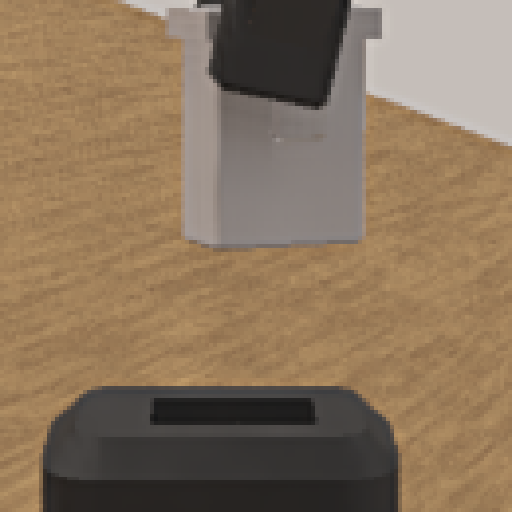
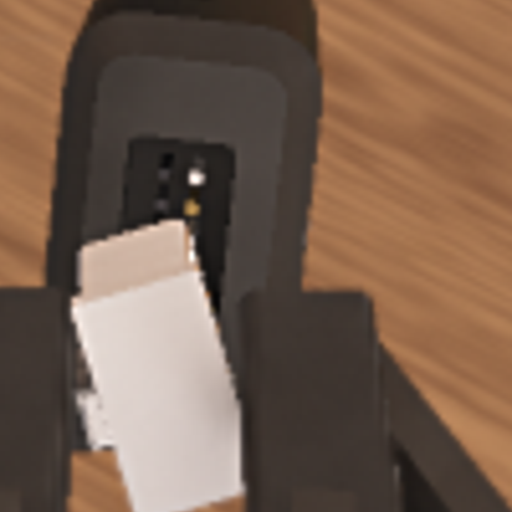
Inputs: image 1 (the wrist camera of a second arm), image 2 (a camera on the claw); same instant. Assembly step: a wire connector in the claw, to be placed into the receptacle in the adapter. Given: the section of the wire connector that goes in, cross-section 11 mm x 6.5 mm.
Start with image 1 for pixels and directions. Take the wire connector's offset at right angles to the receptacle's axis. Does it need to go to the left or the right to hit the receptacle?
left
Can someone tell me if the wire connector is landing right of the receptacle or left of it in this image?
It's landing right of it.
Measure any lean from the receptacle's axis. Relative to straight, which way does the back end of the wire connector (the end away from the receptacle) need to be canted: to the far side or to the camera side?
Camera side
